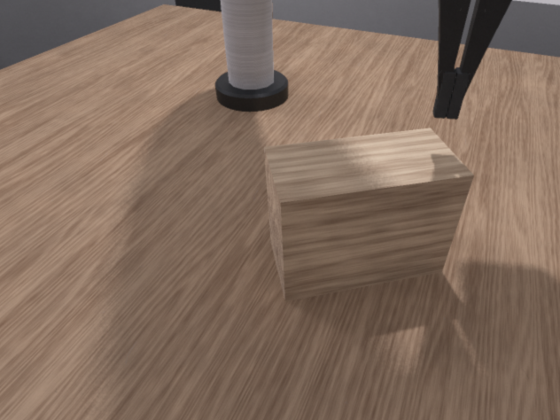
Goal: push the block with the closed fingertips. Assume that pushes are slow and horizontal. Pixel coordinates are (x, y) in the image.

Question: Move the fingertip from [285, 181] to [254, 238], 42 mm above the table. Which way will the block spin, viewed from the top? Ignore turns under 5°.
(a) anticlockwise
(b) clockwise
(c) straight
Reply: a
